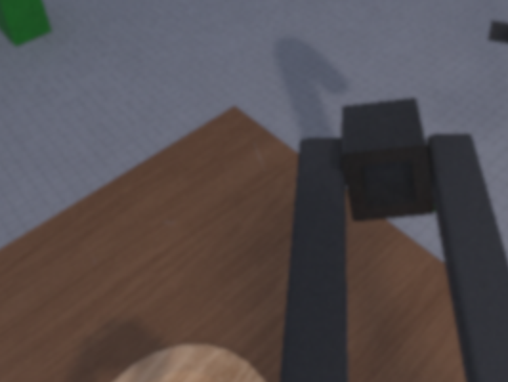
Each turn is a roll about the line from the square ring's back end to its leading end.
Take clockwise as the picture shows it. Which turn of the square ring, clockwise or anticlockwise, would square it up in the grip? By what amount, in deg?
Clockwise, 5 degrees

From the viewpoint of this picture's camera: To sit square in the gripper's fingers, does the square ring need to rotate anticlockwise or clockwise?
Clockwise
